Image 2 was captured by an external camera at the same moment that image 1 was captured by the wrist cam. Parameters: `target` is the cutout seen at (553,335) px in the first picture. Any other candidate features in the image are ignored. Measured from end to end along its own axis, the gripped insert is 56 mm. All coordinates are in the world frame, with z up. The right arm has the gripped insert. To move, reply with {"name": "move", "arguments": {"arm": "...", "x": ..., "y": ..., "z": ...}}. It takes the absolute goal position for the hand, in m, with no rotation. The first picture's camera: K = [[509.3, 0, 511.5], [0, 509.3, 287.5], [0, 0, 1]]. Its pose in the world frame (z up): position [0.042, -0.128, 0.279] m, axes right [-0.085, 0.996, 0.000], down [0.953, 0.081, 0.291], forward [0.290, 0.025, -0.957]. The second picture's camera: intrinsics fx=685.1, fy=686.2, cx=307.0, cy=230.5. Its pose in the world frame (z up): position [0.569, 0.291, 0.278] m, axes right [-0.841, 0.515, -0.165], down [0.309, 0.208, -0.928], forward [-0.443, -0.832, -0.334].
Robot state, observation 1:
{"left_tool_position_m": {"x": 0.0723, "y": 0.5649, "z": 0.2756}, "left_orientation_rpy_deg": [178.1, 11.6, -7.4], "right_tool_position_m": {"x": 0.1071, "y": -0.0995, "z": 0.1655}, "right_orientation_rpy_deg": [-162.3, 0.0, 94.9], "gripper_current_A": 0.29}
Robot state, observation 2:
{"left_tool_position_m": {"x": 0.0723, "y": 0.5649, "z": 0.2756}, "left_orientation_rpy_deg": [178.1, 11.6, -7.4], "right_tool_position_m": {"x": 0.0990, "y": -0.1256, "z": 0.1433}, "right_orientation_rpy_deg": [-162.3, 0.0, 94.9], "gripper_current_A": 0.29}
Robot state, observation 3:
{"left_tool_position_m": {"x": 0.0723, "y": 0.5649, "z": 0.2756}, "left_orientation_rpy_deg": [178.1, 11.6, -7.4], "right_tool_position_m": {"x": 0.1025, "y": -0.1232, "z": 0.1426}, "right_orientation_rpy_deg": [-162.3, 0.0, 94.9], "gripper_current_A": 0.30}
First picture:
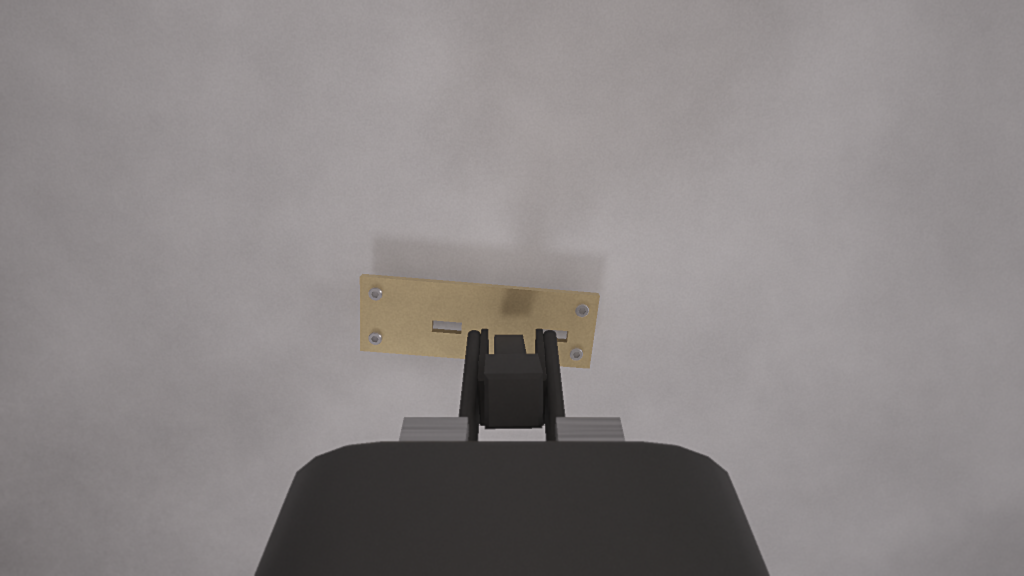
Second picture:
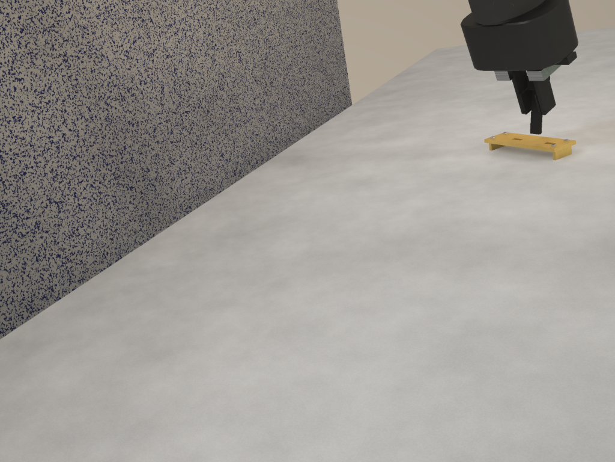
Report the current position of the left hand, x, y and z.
{"x": 0.0723, "y": 0.5649, "z": 0.2756}
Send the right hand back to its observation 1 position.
{"name": "move", "arguments": {"arm": "right", "x": 0.1071, "y": -0.0995, "z": 0.1655}}
